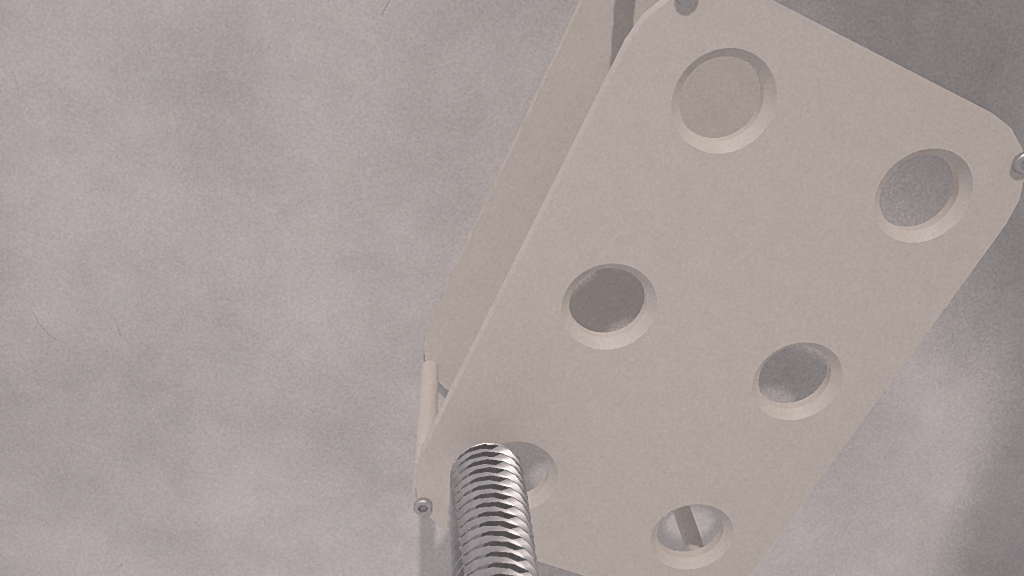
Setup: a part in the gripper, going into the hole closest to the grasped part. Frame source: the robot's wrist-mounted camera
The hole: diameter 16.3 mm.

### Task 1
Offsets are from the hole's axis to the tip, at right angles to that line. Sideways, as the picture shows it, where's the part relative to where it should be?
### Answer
Too far left

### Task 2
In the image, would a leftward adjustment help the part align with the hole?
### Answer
No

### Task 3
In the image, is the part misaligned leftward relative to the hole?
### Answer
Yes

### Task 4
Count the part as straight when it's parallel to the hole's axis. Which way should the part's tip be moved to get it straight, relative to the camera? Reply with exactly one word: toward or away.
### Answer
toward

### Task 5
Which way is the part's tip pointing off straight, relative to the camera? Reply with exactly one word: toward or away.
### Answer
away

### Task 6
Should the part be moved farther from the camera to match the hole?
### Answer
Yes

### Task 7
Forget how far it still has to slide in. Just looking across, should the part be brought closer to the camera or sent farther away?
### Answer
farther away
